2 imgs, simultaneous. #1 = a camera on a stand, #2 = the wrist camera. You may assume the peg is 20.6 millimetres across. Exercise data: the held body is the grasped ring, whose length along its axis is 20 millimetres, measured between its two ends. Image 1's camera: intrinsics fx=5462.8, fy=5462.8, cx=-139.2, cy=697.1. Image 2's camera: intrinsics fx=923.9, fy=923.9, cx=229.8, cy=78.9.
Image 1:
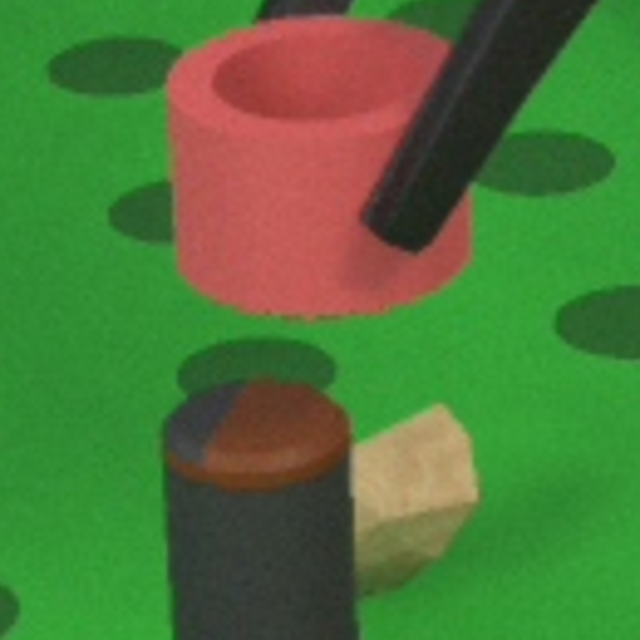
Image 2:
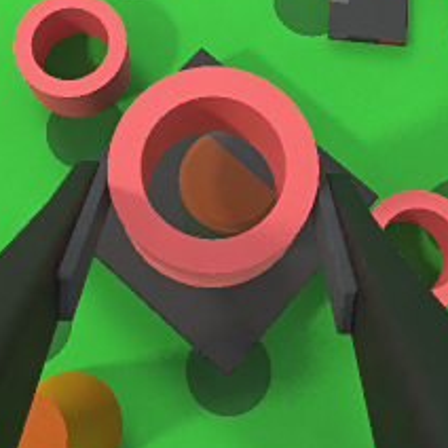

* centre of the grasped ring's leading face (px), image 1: x=322, y=251
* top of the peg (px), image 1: x=254, y=415
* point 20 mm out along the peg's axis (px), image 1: x=246, y=249
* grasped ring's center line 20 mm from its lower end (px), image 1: x=315, y=79
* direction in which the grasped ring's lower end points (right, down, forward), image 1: [0.08, 0.86, 0.51]
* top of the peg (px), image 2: x=232, y=177
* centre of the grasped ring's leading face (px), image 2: x=212, y=193
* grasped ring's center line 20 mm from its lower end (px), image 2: x=213, y=166
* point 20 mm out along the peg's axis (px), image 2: x=236, y=152
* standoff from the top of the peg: 20 mm
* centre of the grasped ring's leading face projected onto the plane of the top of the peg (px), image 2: x=211, y=214
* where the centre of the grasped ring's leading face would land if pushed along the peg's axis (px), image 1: x=329, y=415
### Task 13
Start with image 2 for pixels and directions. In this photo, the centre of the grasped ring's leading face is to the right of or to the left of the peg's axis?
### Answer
left
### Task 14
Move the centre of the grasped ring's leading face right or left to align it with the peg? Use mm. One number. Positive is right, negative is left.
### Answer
+4
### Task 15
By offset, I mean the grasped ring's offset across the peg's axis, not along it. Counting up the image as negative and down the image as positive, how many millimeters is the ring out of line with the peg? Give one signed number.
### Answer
+7 mm
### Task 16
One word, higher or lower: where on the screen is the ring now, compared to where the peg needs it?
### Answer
lower
